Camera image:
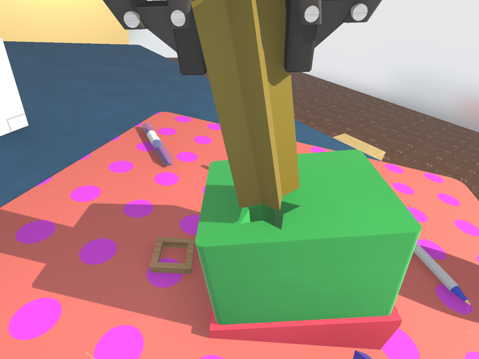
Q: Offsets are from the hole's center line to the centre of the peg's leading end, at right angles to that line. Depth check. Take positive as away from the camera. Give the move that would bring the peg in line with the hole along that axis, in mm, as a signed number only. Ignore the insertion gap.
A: -2
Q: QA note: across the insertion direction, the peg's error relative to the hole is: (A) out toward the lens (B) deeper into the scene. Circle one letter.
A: B
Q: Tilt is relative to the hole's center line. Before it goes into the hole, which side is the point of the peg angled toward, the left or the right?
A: It's angled toward the right.
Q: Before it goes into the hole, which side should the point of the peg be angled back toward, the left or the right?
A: It should be angled back toward the left.
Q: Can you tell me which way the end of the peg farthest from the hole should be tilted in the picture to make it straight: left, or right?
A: Right
